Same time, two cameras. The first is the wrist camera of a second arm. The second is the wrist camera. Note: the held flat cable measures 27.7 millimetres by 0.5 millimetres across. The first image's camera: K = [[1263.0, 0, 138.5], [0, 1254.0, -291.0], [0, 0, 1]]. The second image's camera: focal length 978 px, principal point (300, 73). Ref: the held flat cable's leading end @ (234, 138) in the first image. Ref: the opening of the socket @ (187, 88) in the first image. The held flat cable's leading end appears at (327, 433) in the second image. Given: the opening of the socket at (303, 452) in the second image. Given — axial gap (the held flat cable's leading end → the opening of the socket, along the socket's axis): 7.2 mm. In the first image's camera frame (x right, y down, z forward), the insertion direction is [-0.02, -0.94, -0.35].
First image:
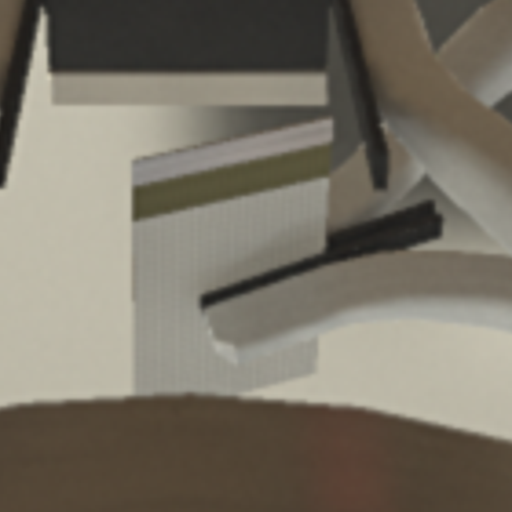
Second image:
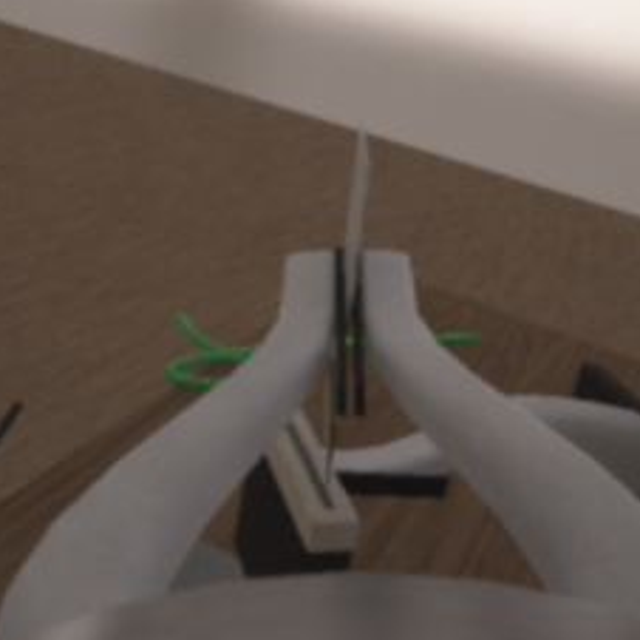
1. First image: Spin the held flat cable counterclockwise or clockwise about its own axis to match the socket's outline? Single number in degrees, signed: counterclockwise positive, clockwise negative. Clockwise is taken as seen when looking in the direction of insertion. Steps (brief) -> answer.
Across its tip, its midline runs from (136, 159) to (327, 118)
Matched to the socket, that would run from (132, 137) to (336, 140)
So it's rolled about 18° clockwise
=> 18

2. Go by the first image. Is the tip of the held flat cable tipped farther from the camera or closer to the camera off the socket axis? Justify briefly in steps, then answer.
Tip at (234, 138)
30 mm back along its center line: (229, 308)
If it were straight, that would be at (232, 315)
The difference has a component of 7.0 px farther from the camera
At about 5.75 px/mm, that's 7.0 / 5.75 = 1.2 mm
Its rear end leans asin(1.2 / 30) = 2° that way, so its tip points closer to the camera
=> closer

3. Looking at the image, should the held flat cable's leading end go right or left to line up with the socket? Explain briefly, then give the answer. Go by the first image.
Tip at (234, 138), socket at (187, 88)
Gap along the axis ≈ 7.2 mm
Pushed straight in, it lands at (234, 93)
Its miss has a component of 46.9 px right
Scale that way ≈ 7.84 px/mm
Offset = 46.9 / 7.84 = 6.0 mm
=> left

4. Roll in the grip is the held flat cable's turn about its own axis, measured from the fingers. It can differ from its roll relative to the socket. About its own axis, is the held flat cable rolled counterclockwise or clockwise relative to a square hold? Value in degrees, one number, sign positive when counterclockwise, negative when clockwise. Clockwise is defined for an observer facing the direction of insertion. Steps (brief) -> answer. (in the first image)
Across its tip, its midline runs from (136, 159) to (327, 118)
Square in the fingers, that would run from (136, 160) to (327, 117)
So it's rolled about 1° counterclockwise
=> 1
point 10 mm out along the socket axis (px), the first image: (187, 151)
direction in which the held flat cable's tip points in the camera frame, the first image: [-0.01, -0.92, -0.39]
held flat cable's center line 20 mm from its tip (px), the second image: (342, 314)
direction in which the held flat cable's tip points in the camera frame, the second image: [-0.11, 0.98, 0.18]
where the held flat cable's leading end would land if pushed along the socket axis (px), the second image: (319, 474)
